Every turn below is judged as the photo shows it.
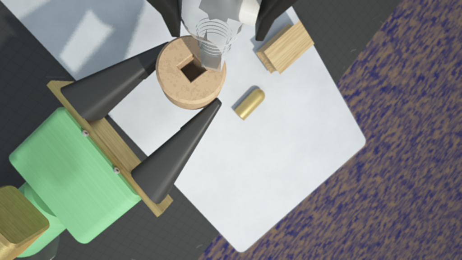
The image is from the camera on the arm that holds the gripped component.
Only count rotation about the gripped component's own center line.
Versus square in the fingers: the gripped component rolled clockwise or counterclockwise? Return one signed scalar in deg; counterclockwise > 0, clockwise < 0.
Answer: -16.0
